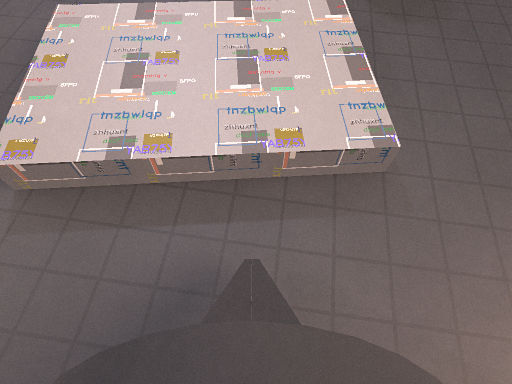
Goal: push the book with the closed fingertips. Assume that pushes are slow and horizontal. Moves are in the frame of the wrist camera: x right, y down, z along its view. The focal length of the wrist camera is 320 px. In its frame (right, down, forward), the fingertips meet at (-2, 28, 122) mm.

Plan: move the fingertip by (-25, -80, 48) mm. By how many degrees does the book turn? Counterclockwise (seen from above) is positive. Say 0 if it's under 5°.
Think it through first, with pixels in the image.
The push goes from (252, 264) to (205, 91).
In the image, it goes mostly up.
The center of mass is at (204, 79). Projected to the push's height, it's at (203, 74).
The push's line passes through the center of mass.
Pushing up, through the center of mass, slides it with almost no turn.
Answer: 0

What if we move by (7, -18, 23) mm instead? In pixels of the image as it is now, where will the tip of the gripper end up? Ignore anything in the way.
(269, 213)

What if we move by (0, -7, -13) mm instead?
(251, 253)

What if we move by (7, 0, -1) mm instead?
(271, 264)
